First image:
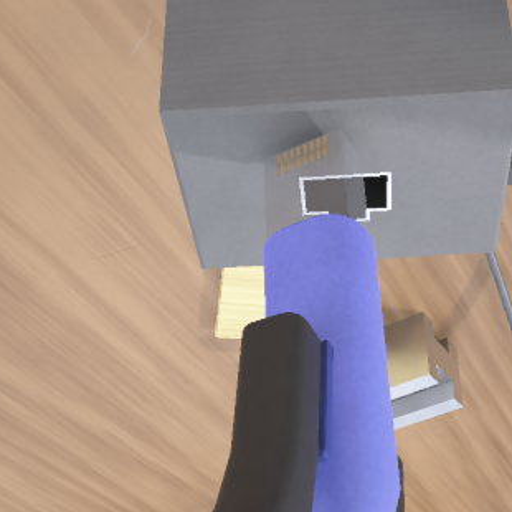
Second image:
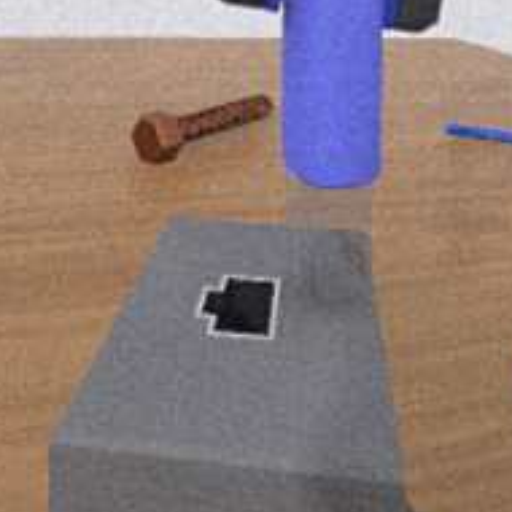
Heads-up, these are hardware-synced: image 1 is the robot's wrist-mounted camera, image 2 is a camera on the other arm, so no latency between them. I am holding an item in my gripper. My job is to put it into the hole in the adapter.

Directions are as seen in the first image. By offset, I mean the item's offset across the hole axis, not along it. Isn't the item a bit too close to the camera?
Yes

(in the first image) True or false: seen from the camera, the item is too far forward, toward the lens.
True

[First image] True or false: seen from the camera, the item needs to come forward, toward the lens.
False

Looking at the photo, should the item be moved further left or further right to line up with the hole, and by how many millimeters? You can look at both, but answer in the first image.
Further right, 5 mm

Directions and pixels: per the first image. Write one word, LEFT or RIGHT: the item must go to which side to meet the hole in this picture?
RIGHT

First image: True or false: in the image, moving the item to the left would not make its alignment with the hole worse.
False

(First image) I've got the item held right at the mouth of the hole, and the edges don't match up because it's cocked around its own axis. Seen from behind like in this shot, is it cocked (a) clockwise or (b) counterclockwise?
b

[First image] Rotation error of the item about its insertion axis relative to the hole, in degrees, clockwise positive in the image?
-24

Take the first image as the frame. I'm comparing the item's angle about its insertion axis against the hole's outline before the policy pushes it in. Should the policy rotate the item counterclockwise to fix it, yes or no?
No.
